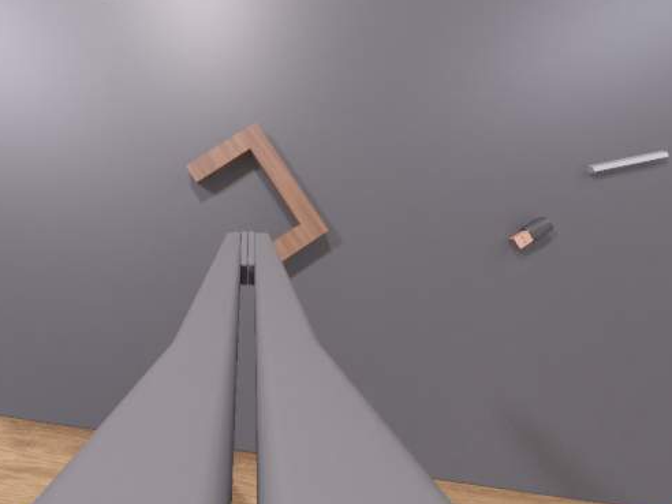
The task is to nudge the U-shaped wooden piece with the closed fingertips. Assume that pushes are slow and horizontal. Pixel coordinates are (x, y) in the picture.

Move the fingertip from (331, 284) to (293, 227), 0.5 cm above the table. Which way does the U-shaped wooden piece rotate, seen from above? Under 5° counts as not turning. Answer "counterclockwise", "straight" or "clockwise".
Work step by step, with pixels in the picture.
In the picture, it goes mostly up.
The center of mass is at (265, 192).
The push's line passes through the center of mass.
Pushing up, through the center of mass, slides it with almost no turn.
Answer: straight
